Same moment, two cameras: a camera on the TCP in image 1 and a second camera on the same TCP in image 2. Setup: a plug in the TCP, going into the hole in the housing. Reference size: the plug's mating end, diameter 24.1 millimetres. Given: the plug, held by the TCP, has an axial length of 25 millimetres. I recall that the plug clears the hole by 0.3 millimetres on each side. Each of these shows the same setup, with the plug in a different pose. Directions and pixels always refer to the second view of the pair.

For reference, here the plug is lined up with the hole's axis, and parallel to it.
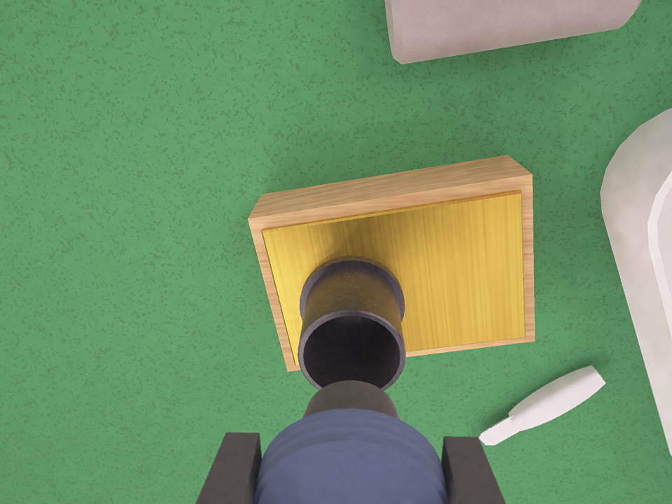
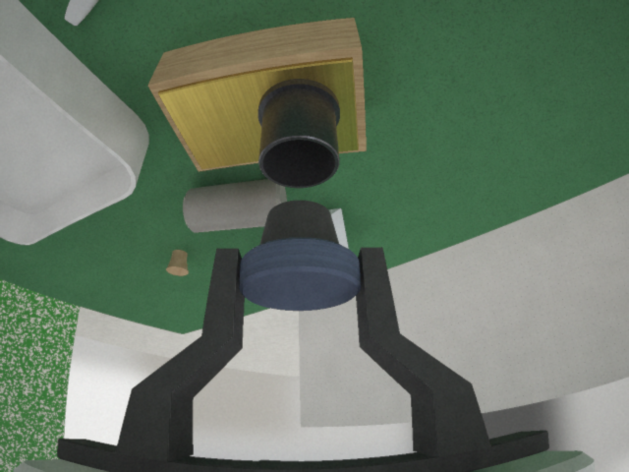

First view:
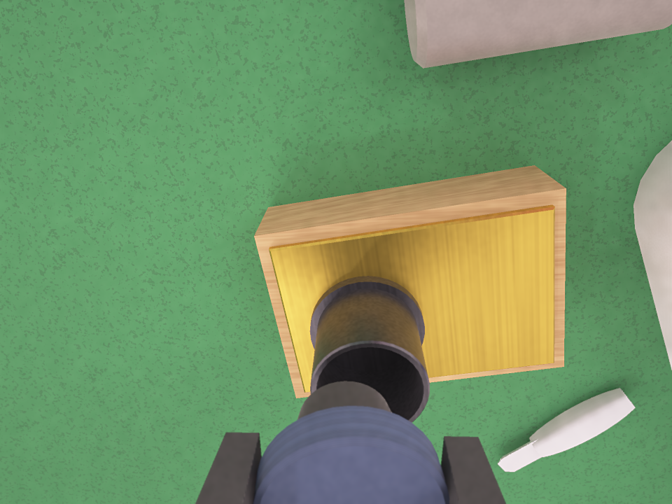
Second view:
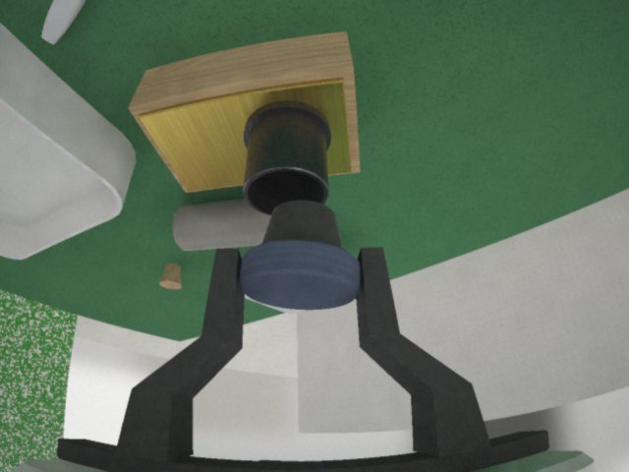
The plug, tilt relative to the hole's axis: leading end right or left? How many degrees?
Right, 4 degrees

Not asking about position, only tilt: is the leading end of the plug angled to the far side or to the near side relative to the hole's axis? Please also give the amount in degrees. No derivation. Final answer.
Near side, 2 degrees

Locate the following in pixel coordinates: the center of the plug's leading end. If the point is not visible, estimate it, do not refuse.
(303, 217)

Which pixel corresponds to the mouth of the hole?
(285, 195)

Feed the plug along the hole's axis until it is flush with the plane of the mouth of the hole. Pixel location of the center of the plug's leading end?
(303, 194)

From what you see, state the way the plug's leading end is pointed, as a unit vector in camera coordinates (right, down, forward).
[0.04, -0.89, 0.46]

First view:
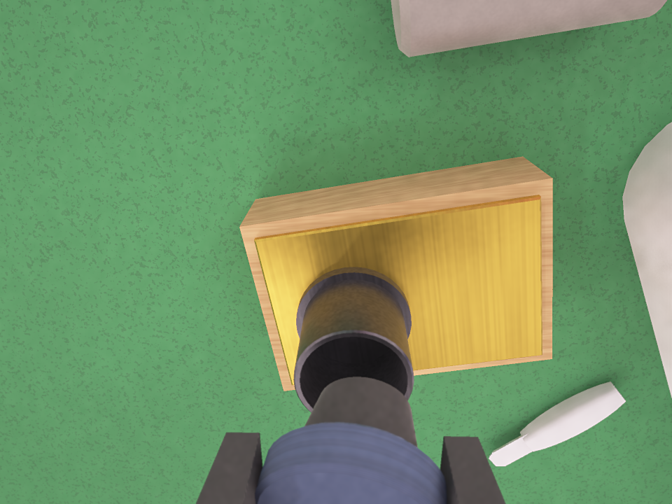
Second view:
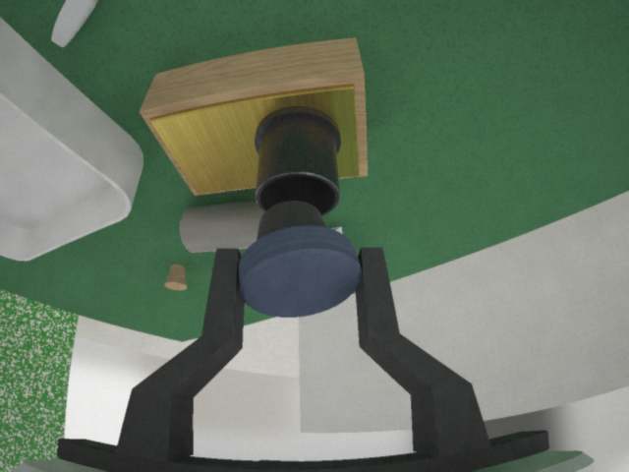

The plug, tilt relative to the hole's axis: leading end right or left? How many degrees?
Left, 8 degrees

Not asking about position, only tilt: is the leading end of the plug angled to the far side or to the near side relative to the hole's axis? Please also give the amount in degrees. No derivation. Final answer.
Far side, 11 degrees

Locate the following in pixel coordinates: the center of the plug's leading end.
(290, 223)

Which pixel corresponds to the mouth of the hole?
(297, 199)

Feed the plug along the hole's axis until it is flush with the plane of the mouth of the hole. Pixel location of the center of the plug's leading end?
(290, 200)

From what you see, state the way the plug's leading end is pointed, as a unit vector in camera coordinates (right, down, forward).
[-0.17, -0.76, 0.63]

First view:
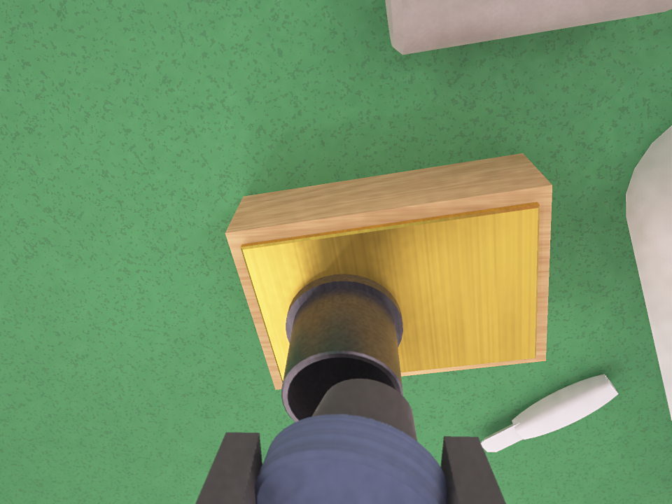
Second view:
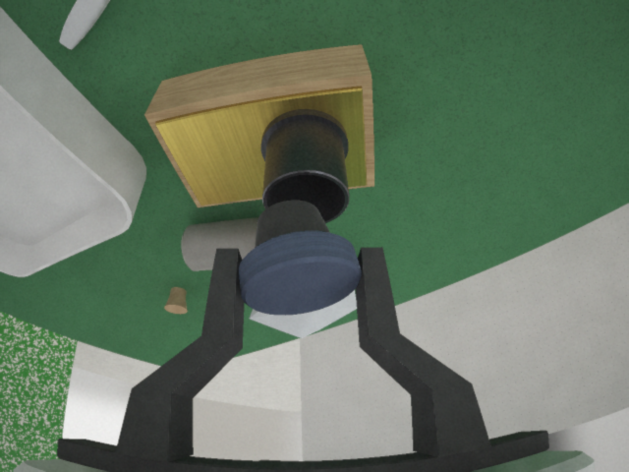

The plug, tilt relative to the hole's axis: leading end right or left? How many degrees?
Left, 9 degrees

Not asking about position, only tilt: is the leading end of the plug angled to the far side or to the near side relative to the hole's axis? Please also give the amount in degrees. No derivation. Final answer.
0 degrees

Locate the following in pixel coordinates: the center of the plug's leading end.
(288, 220)

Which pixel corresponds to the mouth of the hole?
(306, 202)

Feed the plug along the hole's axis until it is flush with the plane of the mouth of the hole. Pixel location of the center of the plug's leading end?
(288, 206)

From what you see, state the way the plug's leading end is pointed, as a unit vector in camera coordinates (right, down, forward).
[-0.20, -0.81, 0.55]

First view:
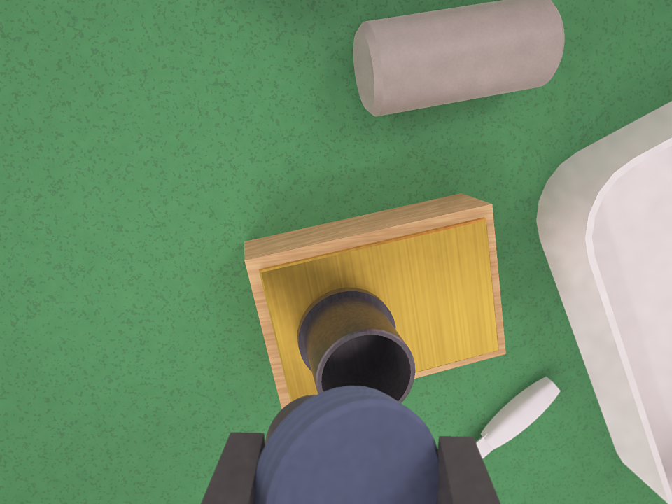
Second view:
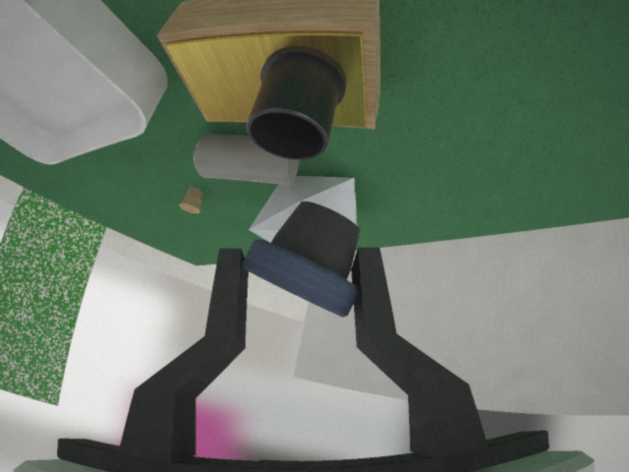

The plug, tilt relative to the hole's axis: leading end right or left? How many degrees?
Right, 13 degrees

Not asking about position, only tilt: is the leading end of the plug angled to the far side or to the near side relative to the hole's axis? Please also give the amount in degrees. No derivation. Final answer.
Near side, 12 degrees

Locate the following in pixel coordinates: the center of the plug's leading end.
(330, 217)

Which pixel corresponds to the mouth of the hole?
(286, 137)

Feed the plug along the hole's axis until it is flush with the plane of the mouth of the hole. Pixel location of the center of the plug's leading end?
(343, 148)

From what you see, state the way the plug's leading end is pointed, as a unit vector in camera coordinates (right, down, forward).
[0.43, -0.89, 0.16]

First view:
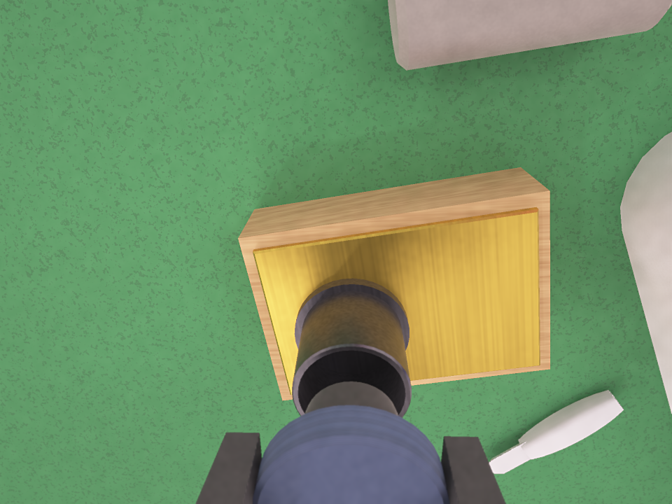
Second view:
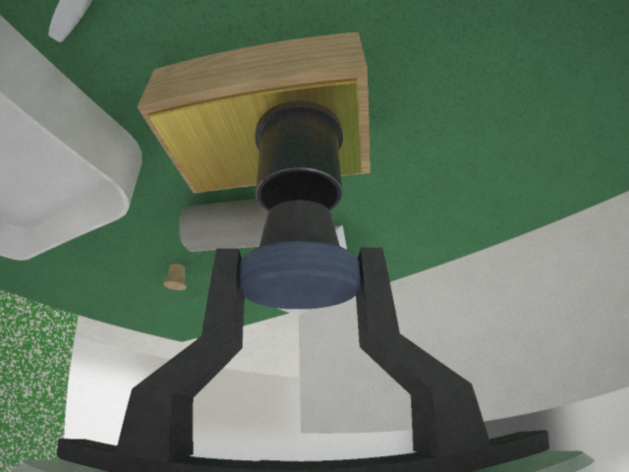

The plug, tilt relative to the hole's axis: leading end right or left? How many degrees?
0 degrees

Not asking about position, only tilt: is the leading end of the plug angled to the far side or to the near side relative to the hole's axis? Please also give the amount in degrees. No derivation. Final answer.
Near side, 3 degrees

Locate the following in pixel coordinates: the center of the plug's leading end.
(299, 217)

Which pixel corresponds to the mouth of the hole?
(299, 196)

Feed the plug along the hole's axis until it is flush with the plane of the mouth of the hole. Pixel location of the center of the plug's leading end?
(299, 196)

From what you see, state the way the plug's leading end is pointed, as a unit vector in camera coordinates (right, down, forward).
[-0.03, -0.90, 0.44]
